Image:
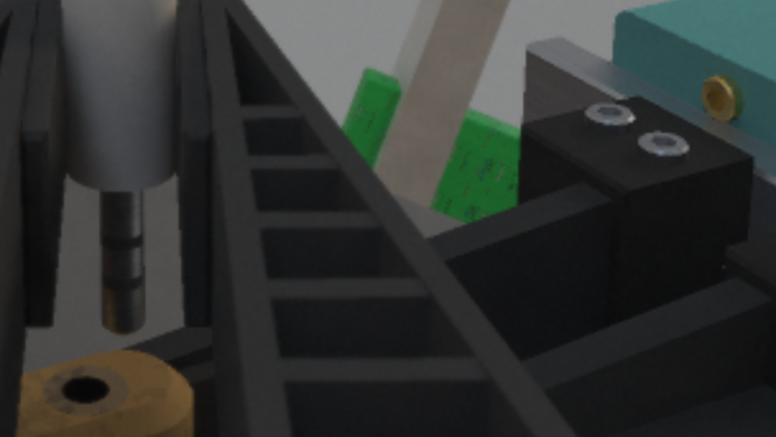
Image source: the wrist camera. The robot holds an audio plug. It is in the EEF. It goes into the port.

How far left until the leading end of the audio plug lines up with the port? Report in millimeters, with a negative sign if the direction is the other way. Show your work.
Tip at (123, 327), port at (85, 390)
Gap along the axis ≈ 4.8 mm
Pushed straight in, it lands at (124, 380)
Its miss has a component of 38.7 px right
Scale that way ≈ 12.52 px/mm
Offset = 38.7 / 12.52 = 3.1 mm
Answer: +3.1
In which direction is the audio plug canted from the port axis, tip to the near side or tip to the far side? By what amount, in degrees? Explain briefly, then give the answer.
If it were straight, the audio plug would be seen about 59° from end-on
It's seen about 59° from end-on
Its rear end leans 59 - 59 = 0°
Answer: 0 deg
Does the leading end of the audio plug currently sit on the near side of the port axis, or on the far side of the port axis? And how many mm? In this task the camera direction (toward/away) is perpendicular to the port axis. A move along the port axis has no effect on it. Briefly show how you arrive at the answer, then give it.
Tip at (123, 327), port at (85, 390)
Gap along the axis ≈ 4.8 mm
Pushed straight in, it lands at (124, 380)
Its miss has a component of 9.1 px to the far side
Scale that way ≈ 7.15 px/mm
Offset = 9.1 / 7.15 = 1.3 mm
Answer: Far side, 1.3 mm
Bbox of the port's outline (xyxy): [61, 376, 109, 404]
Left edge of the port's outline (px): (61, 390)
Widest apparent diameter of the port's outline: 48 px
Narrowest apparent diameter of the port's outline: 27 px
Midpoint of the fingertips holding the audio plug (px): (120, 73)
